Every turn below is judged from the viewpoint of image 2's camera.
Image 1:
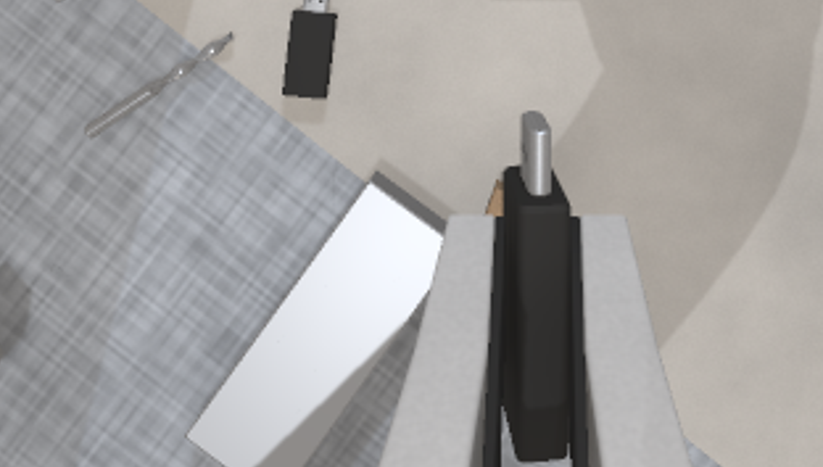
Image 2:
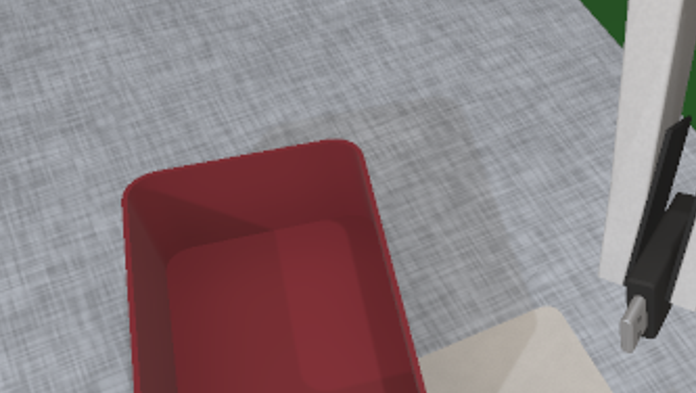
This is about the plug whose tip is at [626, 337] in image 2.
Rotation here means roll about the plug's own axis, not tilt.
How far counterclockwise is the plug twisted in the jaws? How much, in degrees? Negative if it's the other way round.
+9
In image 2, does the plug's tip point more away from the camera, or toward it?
Toward
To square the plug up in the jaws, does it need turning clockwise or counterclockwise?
Clockwise
